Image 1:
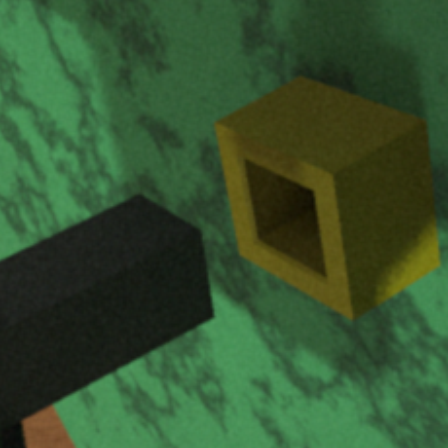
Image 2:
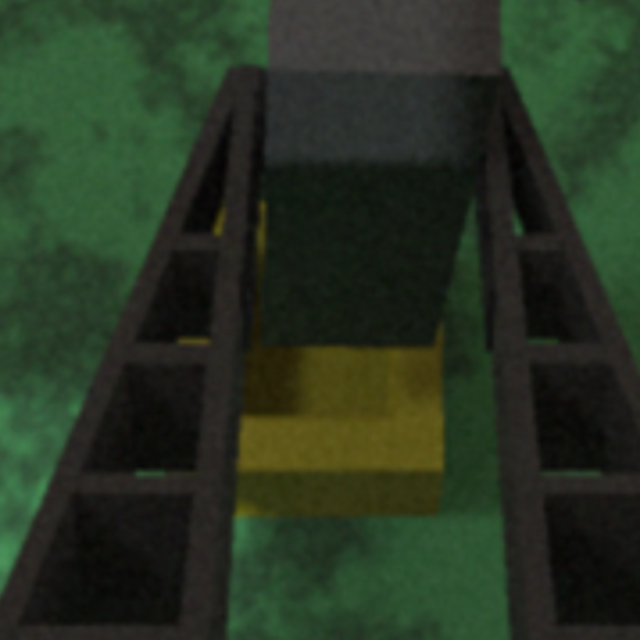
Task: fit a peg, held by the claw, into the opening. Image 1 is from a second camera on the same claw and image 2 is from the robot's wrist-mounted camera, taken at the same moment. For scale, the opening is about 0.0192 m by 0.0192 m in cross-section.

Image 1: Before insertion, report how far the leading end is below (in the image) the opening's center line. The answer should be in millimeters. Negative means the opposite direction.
-4
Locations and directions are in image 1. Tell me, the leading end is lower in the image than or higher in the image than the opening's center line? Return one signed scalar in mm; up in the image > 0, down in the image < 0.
4
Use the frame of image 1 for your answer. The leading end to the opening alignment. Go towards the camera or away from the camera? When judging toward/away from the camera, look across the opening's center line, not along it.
away
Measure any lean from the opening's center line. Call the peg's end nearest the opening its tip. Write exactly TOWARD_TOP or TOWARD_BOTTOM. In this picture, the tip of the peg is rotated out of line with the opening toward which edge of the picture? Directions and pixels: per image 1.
TOWARD_BOTTOM
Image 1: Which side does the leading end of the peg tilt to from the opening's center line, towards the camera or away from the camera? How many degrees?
1.5° away
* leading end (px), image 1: [176, 254]
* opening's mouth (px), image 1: [281, 218]
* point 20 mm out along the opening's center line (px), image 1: [197, 268]
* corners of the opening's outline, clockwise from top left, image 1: [239, 159], [311, 192], [324, 280], [255, 241]
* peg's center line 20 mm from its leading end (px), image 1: [82, 302]
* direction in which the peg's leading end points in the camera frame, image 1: [0.87, -0.38, 0.32]
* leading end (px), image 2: [347, 263]
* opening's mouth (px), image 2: [305, 331]
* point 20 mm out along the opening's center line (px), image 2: [301, 273]
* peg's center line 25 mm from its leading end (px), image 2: [358, 173]
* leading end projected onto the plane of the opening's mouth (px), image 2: [349, 331]
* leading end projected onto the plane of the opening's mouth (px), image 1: [278, 196]
